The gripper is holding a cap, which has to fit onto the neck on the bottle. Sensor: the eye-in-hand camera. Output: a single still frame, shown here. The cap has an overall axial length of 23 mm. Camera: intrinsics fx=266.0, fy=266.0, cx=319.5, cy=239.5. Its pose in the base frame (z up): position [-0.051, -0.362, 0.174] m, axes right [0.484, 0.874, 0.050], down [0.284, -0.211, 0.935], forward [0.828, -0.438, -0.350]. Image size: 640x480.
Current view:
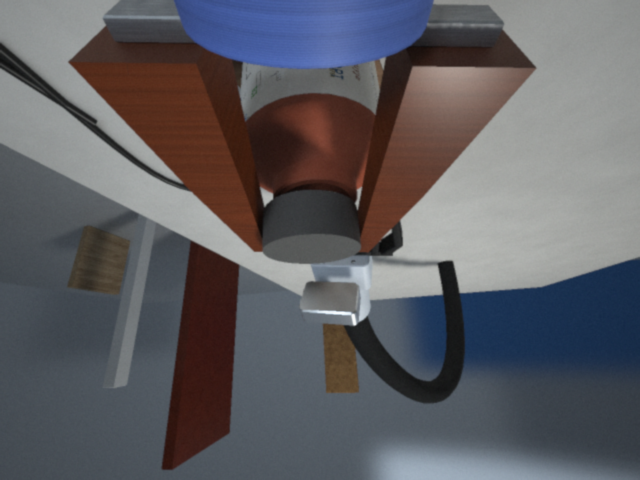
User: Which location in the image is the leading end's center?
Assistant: (310, 213)
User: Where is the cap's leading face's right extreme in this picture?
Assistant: (356, 211)
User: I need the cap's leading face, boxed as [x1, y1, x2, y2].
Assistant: [263, 189, 356, 230]
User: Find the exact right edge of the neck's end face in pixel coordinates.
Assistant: (355, 200)
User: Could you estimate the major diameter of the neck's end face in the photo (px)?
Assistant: 82 px
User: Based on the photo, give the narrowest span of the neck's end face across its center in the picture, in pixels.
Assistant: 40 px
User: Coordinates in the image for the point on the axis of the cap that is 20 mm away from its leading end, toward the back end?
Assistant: (311, 245)
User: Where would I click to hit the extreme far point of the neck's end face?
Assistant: (316, 219)
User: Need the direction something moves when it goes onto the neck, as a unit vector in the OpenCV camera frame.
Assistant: [-0.05, -0.94, 0.35]
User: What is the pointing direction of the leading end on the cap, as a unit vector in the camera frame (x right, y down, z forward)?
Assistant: [-0.05, -0.94, 0.33]
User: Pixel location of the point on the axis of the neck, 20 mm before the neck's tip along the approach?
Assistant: (317, 233)
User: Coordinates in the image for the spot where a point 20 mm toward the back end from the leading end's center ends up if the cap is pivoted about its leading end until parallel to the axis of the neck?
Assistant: (311, 245)
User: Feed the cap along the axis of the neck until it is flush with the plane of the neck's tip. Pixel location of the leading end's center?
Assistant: (310, 201)
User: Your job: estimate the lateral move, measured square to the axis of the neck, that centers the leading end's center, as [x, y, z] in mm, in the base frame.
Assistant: [2.1, 2.5, 0.0]
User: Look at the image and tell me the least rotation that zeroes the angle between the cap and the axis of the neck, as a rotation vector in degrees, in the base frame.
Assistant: [0, -1, 0]
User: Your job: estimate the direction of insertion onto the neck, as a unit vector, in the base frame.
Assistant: [0.00, 0.00, -1.00]
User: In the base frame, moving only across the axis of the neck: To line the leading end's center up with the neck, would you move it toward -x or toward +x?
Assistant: +x
